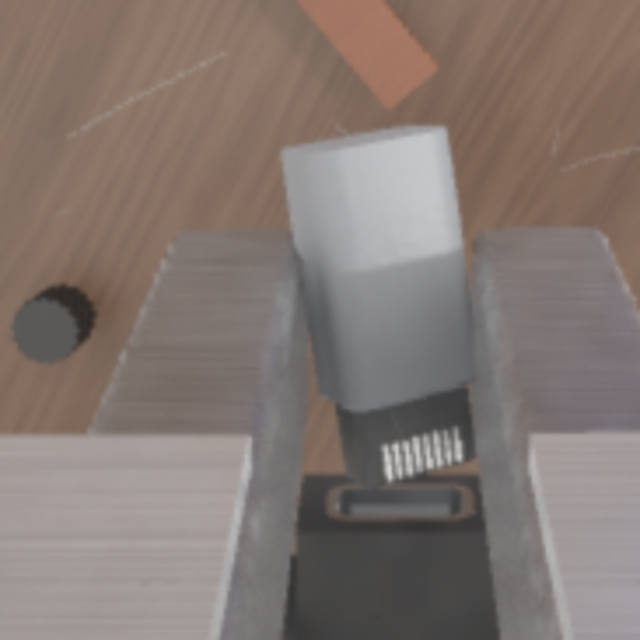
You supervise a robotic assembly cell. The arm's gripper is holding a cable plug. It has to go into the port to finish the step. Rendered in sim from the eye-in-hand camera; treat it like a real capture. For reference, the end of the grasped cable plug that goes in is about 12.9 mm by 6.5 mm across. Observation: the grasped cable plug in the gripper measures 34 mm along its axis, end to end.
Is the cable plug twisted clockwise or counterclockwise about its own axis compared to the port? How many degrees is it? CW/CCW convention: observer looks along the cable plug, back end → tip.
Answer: 25° counterclockwise
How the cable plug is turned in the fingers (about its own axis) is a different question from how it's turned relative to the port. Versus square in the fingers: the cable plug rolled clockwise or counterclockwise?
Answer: Counterclockwise
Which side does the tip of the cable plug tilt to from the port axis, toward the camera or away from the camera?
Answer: Toward
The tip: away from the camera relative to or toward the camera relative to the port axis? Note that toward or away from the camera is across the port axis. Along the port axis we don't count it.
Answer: Toward
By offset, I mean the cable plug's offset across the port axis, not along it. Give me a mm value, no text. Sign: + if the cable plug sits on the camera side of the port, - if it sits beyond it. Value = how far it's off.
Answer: 3.2
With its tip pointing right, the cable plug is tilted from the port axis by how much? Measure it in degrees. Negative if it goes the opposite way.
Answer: +8
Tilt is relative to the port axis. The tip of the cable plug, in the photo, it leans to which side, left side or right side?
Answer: right
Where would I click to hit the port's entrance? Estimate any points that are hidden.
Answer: [400, 501]
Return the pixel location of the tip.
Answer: [411, 467]
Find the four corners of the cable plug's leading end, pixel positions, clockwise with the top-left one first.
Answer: [342, 475], [453, 444], [482, 458], [367, 491]
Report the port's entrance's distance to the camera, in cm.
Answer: 15.8 cm
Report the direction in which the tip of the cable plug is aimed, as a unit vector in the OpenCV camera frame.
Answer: [0.15, 0.97, 0.19]
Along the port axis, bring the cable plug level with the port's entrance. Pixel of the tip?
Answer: [412, 514]
